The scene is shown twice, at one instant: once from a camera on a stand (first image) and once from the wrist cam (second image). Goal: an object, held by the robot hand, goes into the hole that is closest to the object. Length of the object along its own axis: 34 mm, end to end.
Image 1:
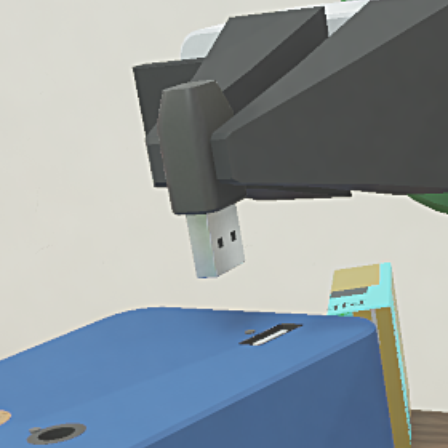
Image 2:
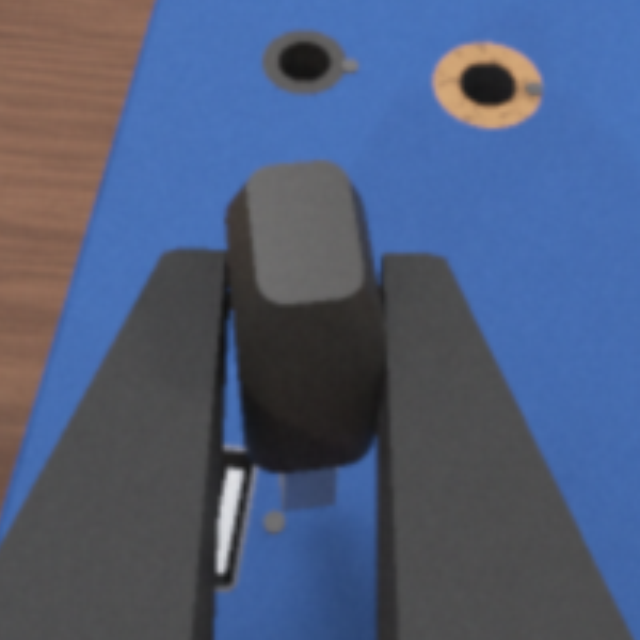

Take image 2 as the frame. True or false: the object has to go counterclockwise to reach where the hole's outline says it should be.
False.
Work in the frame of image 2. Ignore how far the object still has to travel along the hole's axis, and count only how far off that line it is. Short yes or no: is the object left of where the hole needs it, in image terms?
No
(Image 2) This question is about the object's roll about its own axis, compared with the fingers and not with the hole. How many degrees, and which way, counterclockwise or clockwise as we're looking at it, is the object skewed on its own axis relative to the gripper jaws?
8 degrees counterclockwise
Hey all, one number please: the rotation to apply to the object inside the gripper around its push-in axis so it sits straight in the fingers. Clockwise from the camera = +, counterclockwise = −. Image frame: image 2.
8°
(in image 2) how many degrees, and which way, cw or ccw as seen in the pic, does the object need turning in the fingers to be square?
8° cw
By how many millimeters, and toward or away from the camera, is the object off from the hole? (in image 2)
1.1 mm away from the camera.
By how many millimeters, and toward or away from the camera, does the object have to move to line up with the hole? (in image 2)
1.1 mm toward the camera.
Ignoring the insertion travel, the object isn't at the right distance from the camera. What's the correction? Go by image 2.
Bring it closer to the camera.
